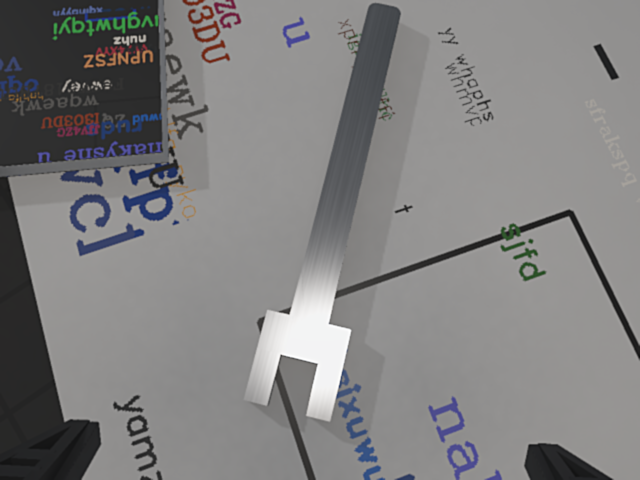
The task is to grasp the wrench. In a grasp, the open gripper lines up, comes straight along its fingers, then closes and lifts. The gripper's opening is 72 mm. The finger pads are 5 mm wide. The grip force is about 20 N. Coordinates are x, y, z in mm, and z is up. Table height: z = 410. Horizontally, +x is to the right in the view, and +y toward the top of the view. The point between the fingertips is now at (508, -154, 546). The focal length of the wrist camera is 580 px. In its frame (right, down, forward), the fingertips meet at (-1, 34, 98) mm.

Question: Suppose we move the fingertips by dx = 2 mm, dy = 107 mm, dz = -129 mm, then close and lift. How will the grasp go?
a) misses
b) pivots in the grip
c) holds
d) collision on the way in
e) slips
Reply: c

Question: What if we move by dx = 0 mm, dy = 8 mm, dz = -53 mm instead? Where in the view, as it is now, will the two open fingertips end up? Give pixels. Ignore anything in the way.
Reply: (177, 389) and (452, 403)
